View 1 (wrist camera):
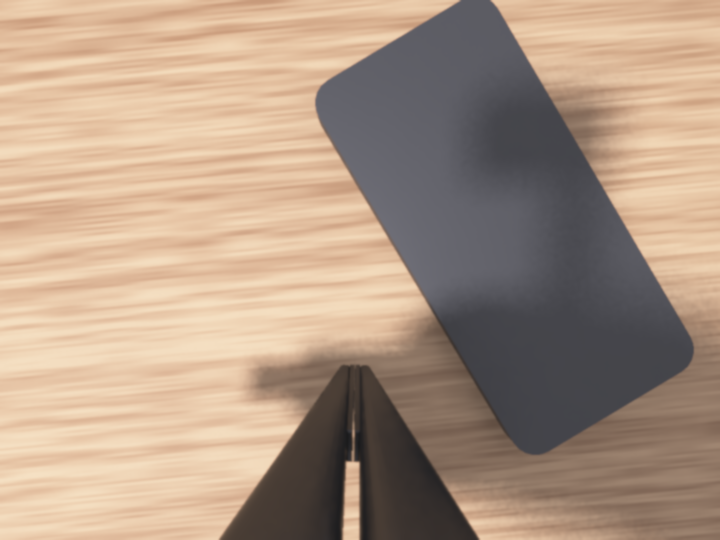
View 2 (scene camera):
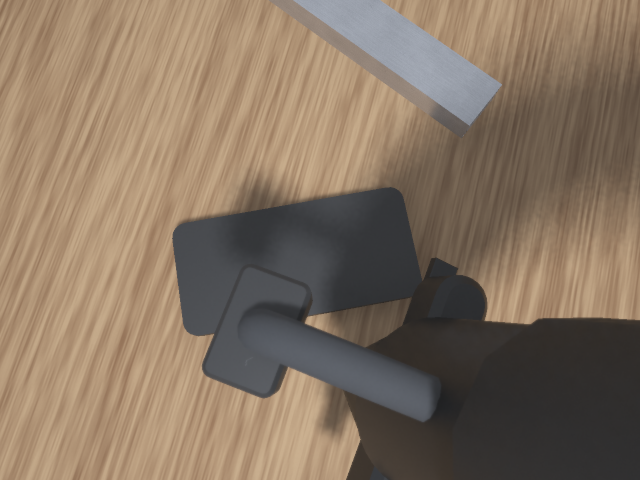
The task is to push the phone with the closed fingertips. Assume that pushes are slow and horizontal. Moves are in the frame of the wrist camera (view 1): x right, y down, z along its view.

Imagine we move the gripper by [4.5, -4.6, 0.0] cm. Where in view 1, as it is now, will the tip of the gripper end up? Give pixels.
[484, 243]

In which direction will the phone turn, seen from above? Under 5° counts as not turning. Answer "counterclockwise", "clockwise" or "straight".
straight
